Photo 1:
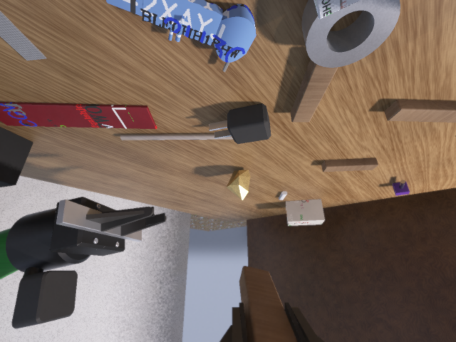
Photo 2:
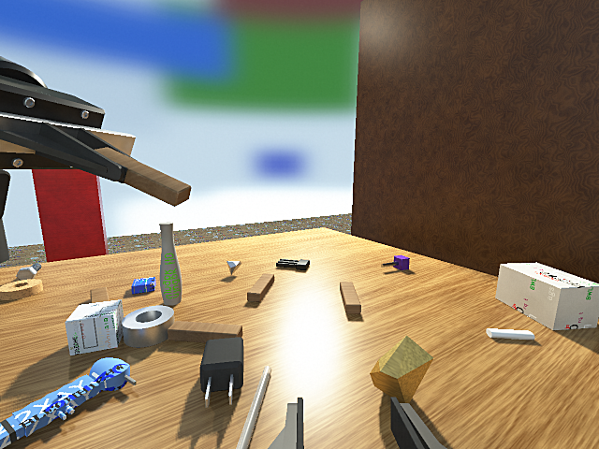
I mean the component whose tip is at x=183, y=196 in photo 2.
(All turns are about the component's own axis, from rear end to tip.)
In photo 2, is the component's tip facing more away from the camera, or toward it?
toward
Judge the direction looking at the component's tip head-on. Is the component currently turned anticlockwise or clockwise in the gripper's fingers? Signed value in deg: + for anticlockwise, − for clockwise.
13.7
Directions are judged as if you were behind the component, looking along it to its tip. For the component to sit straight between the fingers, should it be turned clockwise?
no
